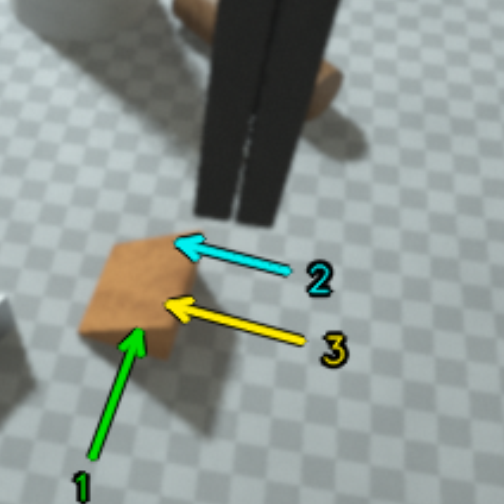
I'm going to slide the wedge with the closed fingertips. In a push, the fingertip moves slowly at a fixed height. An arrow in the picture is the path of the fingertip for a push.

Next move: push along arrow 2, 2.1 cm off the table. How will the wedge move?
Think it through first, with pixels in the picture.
The push goes from (286, 270) to (179, 243).
In the picture, it goes mostly left.
The center of mass is at (151, 293). Projected to the push's height, it's at (152, 277).
The push's line passes above the center of mass.
Pushing left, above the center of mass, turns it counterclockwise.
Answer: It slides, and turns counterclockwise by about 20° (seen from above).
